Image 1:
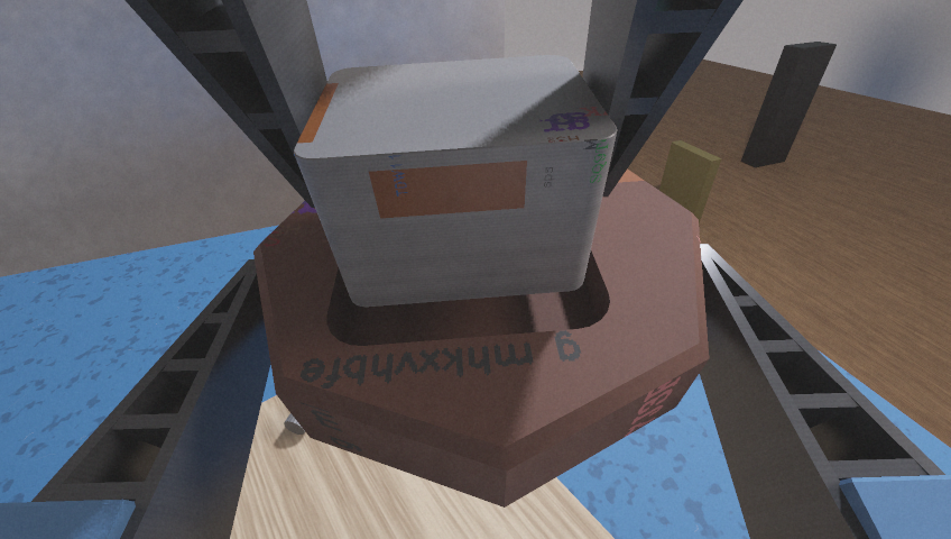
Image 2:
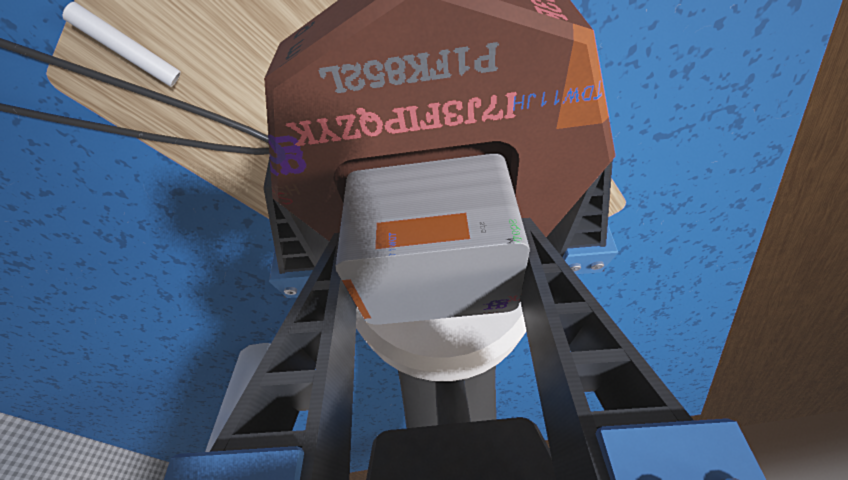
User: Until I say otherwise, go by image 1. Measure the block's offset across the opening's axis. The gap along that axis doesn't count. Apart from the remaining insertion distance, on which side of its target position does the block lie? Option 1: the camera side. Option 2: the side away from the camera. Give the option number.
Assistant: 2
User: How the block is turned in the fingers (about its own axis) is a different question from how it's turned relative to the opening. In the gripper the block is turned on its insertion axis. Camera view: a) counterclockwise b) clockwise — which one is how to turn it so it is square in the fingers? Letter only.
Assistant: b
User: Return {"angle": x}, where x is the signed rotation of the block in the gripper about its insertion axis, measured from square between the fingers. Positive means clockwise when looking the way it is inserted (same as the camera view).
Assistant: {"angle": -3.2}
